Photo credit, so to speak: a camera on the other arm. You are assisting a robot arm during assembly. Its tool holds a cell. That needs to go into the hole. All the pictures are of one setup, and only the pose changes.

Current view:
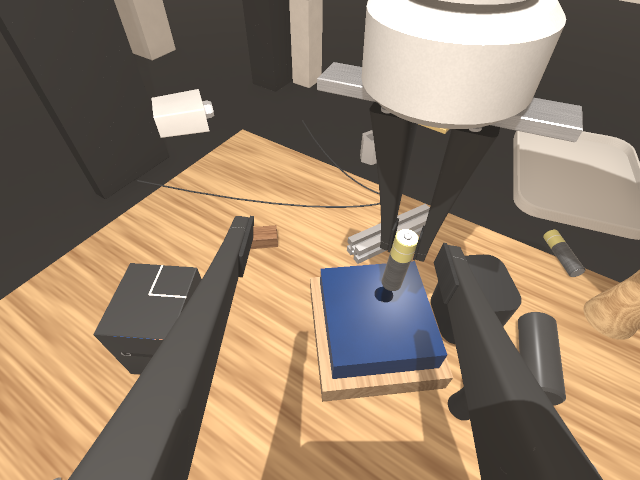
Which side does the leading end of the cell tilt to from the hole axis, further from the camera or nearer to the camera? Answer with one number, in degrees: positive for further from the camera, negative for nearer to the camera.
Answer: 0

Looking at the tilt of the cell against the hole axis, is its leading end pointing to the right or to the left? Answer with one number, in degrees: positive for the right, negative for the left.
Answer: -2

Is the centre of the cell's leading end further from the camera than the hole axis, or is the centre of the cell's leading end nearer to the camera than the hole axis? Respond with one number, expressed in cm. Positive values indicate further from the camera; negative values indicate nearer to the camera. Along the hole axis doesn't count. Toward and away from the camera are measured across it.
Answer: -0.7

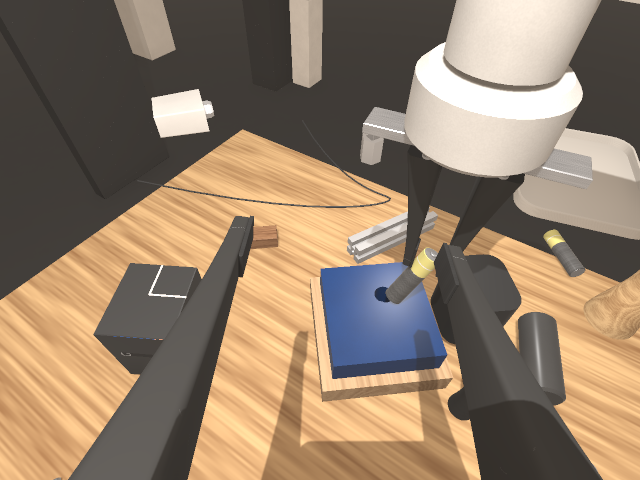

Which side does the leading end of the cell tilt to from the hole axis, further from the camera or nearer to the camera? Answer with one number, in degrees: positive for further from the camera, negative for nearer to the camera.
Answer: -14

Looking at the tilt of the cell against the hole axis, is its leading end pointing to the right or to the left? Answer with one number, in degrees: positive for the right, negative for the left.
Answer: -21

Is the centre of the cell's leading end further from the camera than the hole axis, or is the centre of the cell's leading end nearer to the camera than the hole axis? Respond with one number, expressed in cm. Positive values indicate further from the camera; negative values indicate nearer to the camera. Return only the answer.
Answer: -0.1

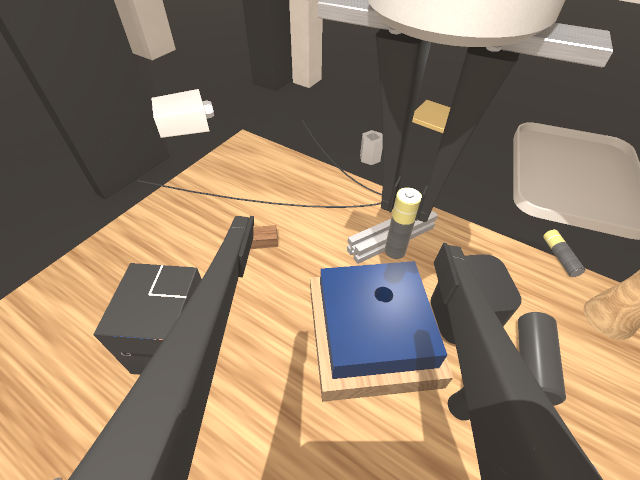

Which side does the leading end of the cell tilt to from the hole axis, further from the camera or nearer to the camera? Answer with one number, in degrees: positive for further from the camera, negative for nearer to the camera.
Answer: 0

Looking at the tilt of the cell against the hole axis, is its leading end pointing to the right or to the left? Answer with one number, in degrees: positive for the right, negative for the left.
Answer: 0

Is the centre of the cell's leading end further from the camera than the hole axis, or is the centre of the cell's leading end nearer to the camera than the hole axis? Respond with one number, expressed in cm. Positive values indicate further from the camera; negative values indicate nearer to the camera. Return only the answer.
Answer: 0.0

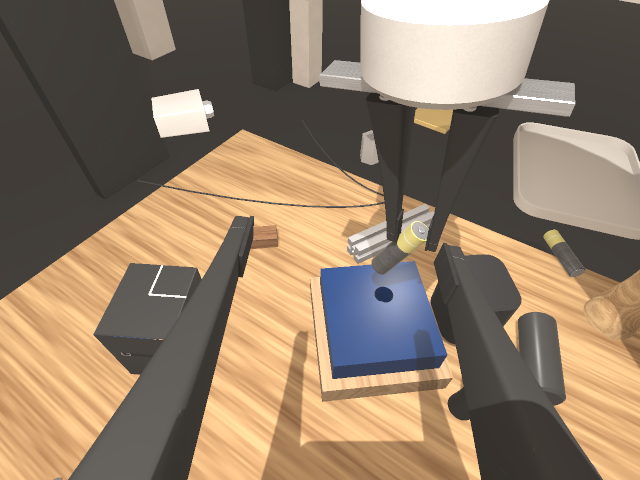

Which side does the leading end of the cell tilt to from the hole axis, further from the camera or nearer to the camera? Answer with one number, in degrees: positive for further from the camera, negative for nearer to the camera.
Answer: 2

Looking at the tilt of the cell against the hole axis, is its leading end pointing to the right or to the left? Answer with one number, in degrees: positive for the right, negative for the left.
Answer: -24

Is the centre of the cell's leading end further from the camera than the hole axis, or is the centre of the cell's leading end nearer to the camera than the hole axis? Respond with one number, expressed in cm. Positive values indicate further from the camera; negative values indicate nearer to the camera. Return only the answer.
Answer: 0.3

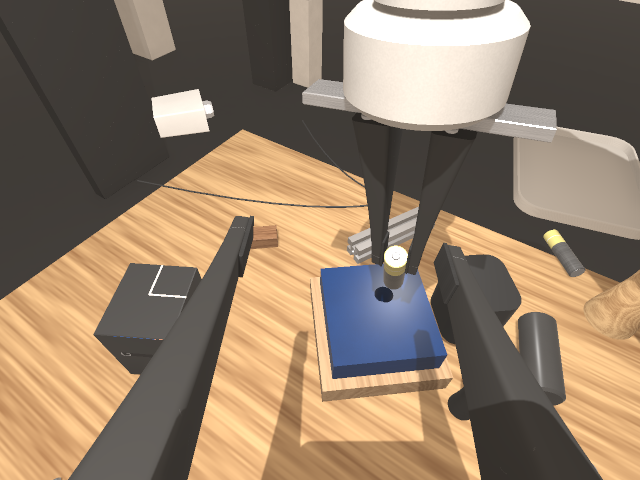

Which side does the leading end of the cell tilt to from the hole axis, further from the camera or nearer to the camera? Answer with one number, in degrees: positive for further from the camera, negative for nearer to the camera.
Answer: 20

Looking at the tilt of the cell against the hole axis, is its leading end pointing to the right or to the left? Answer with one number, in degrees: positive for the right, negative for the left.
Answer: 3

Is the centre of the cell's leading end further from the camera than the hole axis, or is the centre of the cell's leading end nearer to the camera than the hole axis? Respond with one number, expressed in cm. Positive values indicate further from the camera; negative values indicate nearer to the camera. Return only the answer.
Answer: -0.3

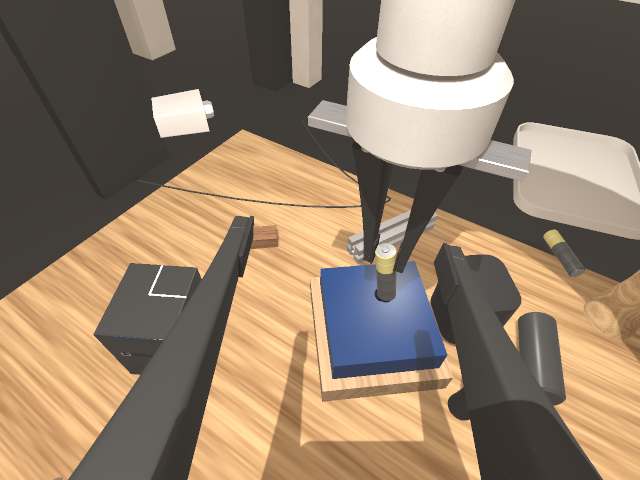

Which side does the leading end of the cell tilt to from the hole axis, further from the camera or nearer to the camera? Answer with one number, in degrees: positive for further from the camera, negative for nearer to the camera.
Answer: 0

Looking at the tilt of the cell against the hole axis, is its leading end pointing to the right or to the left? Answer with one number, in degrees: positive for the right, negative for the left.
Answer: 9

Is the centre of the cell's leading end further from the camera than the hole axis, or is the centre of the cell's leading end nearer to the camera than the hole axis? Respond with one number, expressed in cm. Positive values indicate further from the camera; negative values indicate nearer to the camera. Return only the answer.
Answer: 0.0

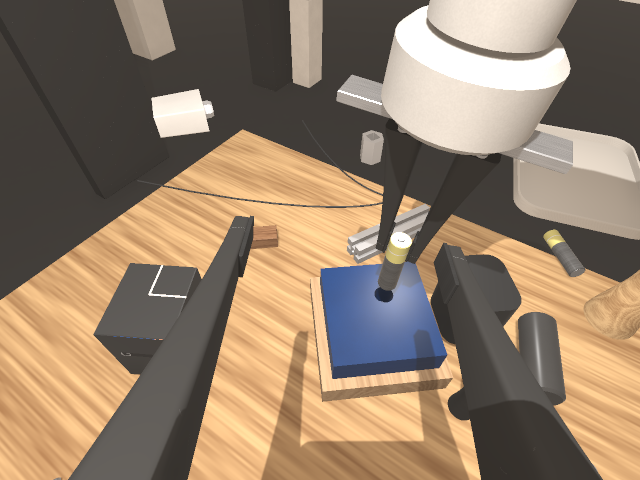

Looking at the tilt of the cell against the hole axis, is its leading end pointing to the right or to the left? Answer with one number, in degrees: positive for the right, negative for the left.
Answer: -2

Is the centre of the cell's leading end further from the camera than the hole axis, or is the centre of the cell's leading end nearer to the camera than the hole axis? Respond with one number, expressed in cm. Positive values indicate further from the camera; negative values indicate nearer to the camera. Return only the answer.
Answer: 0.2

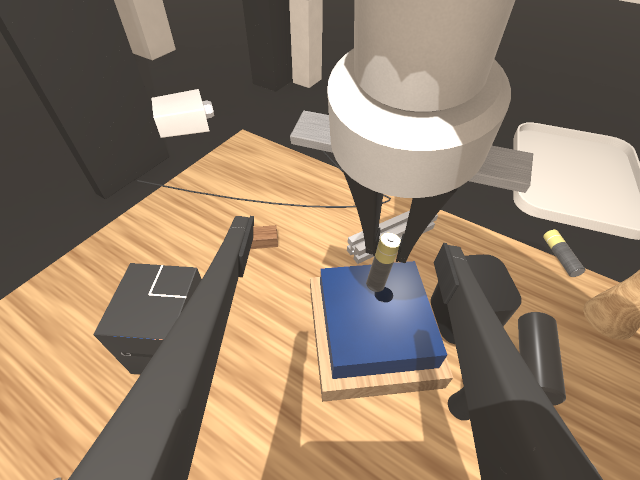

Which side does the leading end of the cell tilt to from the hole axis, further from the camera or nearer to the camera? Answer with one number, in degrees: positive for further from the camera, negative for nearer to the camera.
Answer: -4

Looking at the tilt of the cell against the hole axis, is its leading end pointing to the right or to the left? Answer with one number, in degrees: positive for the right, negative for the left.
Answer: -4

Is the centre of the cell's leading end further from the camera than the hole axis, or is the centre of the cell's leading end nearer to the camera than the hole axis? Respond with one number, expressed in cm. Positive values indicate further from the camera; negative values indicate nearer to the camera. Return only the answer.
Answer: 0.1
